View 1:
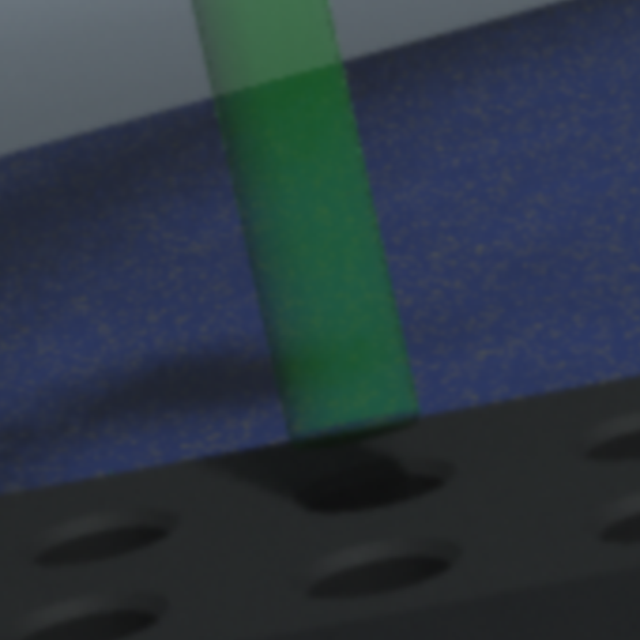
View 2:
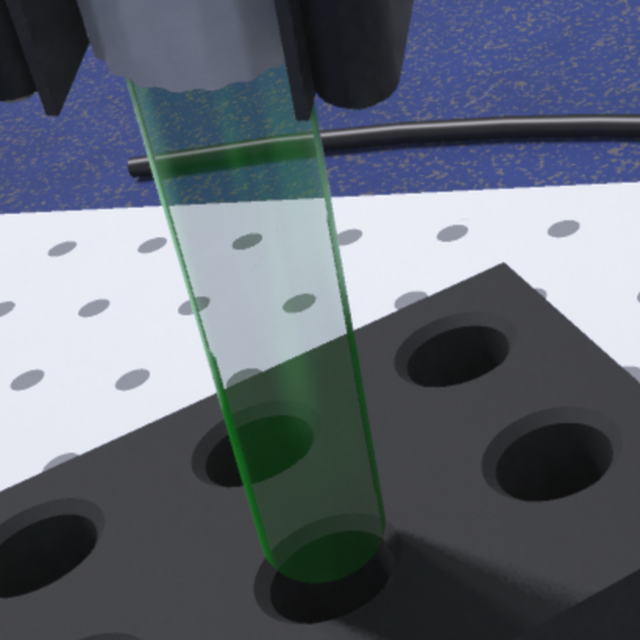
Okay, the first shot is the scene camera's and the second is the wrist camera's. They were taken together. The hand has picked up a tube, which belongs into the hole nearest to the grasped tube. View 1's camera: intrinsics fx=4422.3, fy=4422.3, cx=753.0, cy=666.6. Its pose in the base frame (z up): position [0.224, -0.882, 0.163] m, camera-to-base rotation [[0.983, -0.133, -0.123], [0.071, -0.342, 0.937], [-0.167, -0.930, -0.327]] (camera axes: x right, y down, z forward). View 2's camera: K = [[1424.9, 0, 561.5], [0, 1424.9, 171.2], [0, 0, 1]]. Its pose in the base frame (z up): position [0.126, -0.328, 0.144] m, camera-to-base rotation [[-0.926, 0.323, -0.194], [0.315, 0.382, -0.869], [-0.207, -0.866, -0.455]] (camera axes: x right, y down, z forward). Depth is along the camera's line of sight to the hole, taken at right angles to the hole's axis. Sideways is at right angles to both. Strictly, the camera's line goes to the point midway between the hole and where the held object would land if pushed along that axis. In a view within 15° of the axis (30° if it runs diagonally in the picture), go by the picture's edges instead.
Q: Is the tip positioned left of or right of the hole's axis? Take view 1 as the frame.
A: Left
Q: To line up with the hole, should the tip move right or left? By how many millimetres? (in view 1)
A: Right, 0.8 mm
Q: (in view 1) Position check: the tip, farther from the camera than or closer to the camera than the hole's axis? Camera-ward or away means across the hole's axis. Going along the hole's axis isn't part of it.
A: Farther
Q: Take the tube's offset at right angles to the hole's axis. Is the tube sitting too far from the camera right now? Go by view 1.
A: Yes
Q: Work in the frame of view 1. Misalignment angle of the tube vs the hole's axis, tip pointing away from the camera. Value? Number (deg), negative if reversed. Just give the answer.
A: -21
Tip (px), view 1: (357, 436)
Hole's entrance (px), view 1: (374, 485)
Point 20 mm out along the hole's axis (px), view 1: (336, 297)
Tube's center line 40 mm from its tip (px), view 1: (271, 53)
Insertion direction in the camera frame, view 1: [0.17, 0.93, 0.33]
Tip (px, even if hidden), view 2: (324, 531)
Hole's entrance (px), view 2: (328, 566)
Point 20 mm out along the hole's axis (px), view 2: (274, 424)
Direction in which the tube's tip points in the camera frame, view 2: [0.00, 0.71, 0.70]
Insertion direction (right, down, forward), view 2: [0.21, 0.87, 0.46]
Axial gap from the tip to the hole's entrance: 5.2 mm
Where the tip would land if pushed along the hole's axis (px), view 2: (337, 566)
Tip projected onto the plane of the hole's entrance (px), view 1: (367, 484)
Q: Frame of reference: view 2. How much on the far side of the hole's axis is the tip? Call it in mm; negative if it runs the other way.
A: -0.6
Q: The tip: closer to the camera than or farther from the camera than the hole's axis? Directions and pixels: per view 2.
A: Closer
